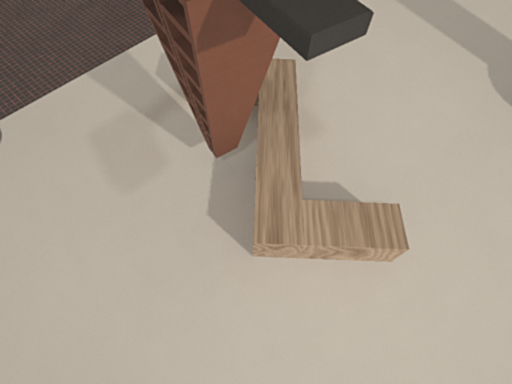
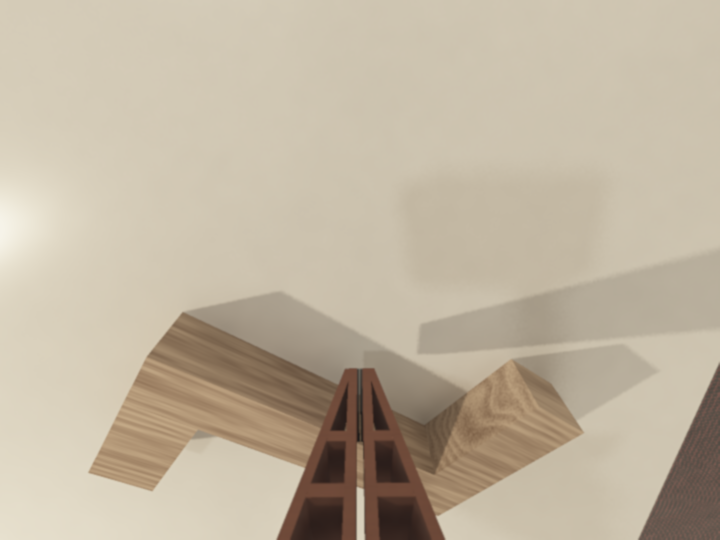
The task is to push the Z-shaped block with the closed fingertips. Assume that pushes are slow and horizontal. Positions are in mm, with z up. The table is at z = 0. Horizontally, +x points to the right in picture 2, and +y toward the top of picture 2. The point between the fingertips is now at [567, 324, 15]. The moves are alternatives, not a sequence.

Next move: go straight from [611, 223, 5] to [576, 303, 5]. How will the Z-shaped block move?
It slides, and turns counterclockwise by about 25° (seen from above).

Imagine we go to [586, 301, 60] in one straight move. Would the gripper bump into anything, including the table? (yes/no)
no

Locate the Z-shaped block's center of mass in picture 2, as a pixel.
[326, 427]

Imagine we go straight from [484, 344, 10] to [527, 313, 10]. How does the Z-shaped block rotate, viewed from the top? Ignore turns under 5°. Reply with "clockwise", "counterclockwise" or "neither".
neither

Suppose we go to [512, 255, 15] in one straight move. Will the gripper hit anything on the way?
Yes

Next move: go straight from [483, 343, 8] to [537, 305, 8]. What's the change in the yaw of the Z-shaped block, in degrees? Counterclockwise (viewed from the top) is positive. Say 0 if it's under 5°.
0

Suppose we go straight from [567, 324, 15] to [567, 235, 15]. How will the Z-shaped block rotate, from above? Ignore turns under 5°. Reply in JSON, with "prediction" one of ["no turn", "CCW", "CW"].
{"prediction": "CW"}

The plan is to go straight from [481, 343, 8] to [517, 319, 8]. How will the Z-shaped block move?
It slides along with almost no turn.

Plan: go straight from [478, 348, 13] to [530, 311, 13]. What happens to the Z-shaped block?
It slides along with almost no turn.

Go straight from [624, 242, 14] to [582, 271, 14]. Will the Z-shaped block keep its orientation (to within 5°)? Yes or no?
Yes

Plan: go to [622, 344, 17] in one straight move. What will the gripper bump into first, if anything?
Nothing

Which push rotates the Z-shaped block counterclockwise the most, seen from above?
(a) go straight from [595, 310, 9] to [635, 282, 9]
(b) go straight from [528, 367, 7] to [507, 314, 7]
(b)
